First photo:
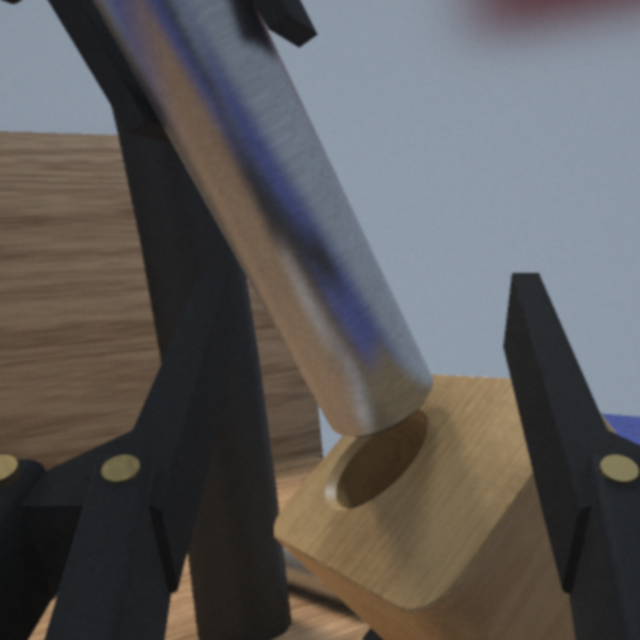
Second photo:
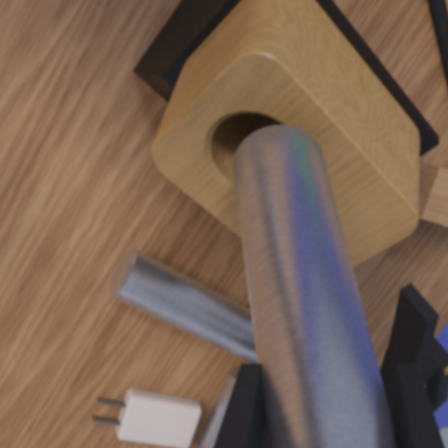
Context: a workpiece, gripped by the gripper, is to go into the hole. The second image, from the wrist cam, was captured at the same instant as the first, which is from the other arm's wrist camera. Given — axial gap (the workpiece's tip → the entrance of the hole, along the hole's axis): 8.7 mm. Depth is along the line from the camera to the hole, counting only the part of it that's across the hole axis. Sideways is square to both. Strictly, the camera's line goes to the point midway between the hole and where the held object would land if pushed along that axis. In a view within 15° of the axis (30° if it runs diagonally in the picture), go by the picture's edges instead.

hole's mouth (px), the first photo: (375, 457)
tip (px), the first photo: (383, 405)
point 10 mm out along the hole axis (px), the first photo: (351, 431)
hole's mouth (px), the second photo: (255, 159)
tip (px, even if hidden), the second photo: (278, 163)
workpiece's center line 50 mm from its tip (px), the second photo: (300, 277)
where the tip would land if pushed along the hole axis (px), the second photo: (281, 147)
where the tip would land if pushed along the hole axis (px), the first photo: (404, 427)

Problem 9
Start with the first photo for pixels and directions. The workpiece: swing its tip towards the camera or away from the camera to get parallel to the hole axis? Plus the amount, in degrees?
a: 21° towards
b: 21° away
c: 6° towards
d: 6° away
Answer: c

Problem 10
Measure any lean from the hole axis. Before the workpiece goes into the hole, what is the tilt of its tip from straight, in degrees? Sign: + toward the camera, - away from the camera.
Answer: -6°

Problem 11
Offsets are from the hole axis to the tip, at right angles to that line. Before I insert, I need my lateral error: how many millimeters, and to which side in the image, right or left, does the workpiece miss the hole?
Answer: 11 mm, right

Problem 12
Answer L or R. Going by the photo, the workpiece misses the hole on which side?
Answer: R

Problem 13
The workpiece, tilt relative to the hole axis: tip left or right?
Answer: left

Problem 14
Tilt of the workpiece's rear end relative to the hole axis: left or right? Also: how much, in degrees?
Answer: right, 13°
